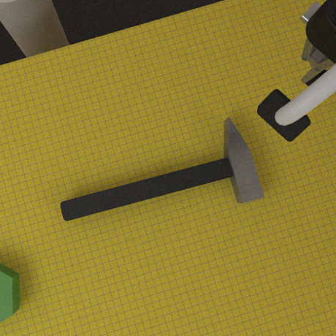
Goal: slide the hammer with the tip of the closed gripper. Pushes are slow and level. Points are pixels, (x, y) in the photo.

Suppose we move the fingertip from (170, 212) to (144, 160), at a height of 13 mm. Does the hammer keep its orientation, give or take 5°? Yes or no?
No
